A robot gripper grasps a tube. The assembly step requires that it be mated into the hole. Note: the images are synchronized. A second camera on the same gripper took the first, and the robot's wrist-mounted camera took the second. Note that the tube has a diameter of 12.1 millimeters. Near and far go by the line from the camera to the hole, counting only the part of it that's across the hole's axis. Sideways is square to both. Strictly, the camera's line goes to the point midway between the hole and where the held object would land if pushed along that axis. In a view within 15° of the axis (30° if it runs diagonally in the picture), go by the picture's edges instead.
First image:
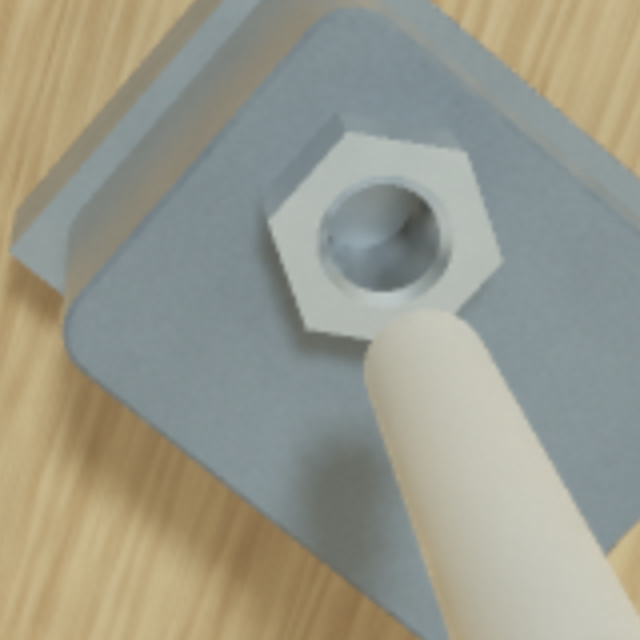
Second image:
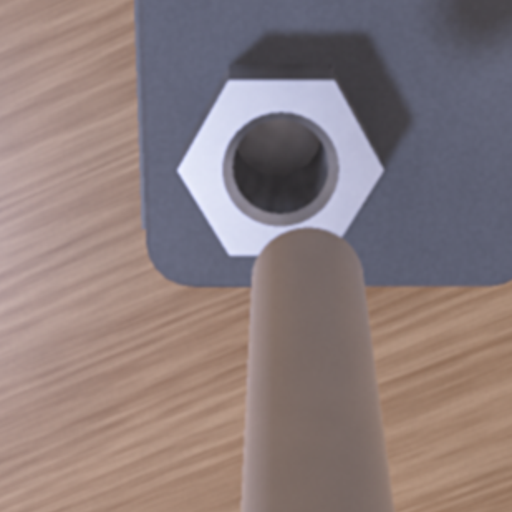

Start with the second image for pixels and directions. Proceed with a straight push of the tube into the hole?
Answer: No. Swing the tube's rear end 4° nearer to the camera, pivoting on its leading end. Shift the tube 2 mm to the left and 1 mm nearer to the camera. Then slide it straight in.
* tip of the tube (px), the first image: [426, 369]
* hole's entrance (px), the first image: [385, 241]
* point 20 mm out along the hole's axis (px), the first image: [411, 291]
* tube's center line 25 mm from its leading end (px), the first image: [462, 450]
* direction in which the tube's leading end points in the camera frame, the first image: [0.04, -0.18, 0.98]
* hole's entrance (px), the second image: [280, 170]
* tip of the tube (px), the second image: [307, 279]
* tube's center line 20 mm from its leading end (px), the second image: [310, 361]
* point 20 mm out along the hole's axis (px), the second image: [283, 213]
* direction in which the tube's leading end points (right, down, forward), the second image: [0.02, -0.46, 0.89]
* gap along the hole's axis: 42 mm
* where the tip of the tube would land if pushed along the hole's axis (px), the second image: [295, 175]
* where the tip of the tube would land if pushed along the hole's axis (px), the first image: [369, 250]
